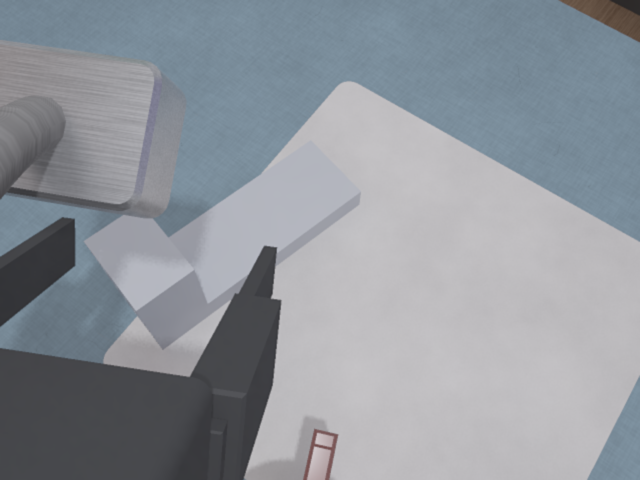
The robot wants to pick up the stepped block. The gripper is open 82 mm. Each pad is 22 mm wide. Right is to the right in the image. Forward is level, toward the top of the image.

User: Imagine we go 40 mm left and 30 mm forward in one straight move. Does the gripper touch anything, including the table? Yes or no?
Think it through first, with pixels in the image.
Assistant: Path of the gripper's tip: (168, 254) to (85, 192)
Height above the table: 133 mm to 133 mm
Nothing is in the way.
Answer: No
